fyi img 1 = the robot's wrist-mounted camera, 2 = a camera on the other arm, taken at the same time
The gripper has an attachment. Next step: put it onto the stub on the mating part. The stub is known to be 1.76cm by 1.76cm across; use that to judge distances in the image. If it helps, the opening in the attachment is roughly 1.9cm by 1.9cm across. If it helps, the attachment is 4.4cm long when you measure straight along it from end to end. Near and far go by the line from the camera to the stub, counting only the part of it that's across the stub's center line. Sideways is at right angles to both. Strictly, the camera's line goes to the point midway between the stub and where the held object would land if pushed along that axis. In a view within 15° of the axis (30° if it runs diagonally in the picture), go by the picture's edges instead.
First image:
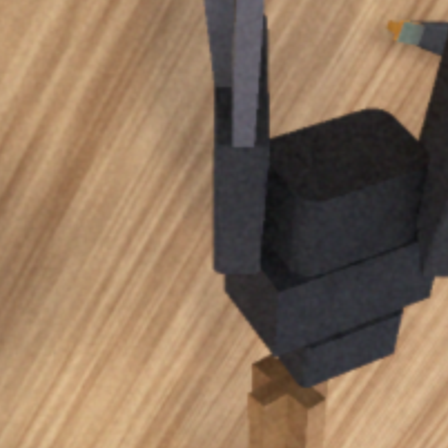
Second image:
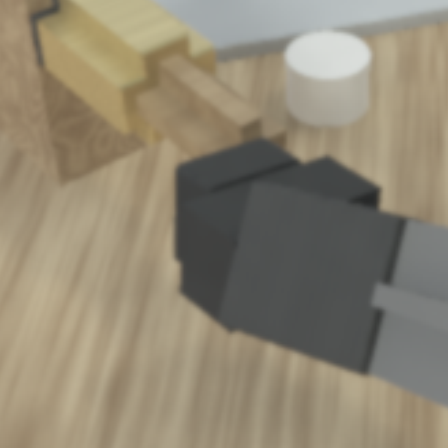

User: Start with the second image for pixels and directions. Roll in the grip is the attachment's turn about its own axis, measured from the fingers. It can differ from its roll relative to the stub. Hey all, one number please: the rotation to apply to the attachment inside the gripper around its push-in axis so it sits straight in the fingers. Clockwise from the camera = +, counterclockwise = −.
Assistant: 28°
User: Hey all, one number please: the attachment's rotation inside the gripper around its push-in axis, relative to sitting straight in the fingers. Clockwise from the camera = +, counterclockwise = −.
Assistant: -28°
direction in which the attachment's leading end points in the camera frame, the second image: [-0.67, -0.43, 0.61]
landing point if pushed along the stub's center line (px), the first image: (320, 349)
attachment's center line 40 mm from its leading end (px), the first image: (343, 172)
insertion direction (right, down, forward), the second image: [-0.65, -0.51, 0.56]
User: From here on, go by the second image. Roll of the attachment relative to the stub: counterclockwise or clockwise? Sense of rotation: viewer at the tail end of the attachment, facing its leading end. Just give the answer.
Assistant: clockwise
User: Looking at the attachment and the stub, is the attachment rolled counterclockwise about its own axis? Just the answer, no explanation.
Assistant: no
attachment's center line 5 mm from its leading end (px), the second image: (235, 208)
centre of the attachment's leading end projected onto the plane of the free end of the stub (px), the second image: (208, 188)
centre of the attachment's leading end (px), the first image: (321, 335)
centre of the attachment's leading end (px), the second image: (220, 198)
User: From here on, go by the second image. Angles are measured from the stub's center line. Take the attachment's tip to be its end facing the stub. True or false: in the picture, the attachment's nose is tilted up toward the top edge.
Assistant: False
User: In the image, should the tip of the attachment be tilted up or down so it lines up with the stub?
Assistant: up
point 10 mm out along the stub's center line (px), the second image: (282, 178)
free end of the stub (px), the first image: (289, 381)
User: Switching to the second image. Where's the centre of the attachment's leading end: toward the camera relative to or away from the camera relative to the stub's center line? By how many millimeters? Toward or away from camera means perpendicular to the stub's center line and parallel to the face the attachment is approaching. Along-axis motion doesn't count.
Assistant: toward, 4 mm
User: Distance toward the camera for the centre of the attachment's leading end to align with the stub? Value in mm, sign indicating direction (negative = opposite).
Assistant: -4
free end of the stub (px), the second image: (253, 155)
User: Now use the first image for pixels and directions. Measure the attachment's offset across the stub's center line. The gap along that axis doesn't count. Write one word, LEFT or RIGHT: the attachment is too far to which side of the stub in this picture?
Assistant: RIGHT
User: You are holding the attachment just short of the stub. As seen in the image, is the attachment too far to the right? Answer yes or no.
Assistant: Yes
